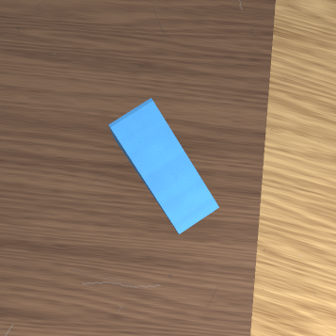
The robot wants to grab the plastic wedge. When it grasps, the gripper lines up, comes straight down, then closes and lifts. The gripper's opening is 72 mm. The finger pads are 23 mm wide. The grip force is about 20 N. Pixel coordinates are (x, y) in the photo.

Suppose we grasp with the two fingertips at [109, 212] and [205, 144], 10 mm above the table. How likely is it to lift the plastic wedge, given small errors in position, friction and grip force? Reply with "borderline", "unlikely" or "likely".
likely
